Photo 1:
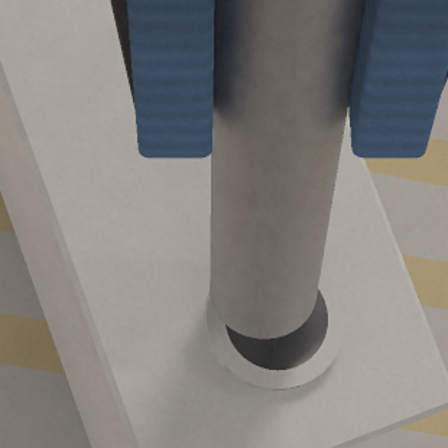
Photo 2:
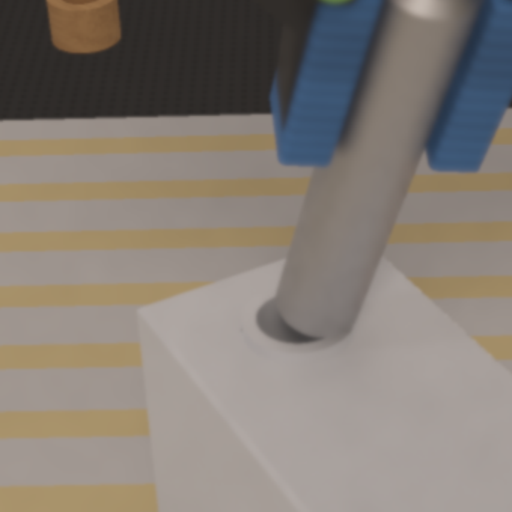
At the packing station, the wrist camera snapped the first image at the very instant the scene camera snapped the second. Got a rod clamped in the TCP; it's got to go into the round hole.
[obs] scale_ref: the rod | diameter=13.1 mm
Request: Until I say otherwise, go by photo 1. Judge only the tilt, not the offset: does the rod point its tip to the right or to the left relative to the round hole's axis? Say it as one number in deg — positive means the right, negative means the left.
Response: 9
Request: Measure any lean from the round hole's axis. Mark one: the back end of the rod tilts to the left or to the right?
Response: left
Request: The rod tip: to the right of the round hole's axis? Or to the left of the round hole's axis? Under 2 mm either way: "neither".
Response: left
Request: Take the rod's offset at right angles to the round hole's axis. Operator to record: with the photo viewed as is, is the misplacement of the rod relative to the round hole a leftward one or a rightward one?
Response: Leftward
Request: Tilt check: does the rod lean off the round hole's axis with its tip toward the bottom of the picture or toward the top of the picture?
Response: down
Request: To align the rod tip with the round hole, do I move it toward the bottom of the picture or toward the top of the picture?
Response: down
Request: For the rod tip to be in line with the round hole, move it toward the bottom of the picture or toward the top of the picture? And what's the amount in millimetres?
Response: 2.0 mm down
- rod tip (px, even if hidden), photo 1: (262, 297)
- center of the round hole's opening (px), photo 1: (276, 317)
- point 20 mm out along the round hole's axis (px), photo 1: (315, 292)
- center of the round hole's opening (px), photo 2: (298, 317)
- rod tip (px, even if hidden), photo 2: (315, 307)
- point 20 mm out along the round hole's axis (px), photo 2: (296, 209)
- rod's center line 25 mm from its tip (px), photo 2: (350, 207)
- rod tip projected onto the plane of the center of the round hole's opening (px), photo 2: (315, 323)
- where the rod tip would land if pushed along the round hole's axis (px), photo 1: (257, 301)
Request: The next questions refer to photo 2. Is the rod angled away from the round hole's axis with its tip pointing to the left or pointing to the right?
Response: left
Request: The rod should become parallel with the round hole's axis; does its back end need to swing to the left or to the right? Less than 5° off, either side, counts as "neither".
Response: left
